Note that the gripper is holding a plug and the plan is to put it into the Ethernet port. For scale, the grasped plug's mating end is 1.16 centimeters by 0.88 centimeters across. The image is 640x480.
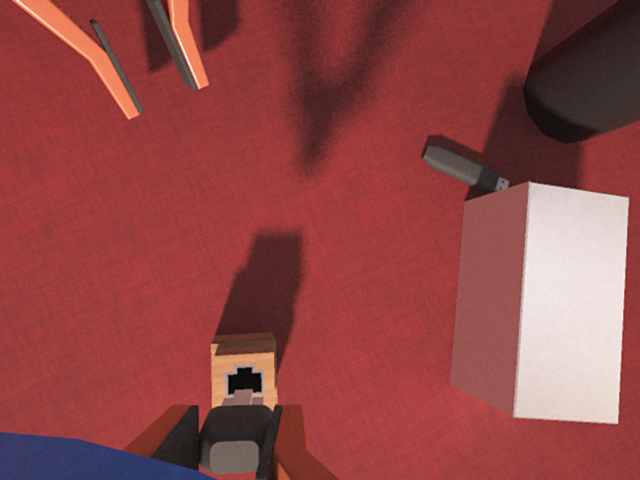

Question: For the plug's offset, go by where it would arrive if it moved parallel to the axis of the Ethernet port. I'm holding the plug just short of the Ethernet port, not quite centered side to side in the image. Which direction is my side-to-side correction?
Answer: Rightward.

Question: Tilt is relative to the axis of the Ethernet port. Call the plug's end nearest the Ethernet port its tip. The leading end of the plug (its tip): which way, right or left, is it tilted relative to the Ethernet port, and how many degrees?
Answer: Right, 4°

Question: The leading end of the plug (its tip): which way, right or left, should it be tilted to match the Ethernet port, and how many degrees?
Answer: Left, 4°

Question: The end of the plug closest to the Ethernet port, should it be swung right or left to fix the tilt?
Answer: It should be swung left.
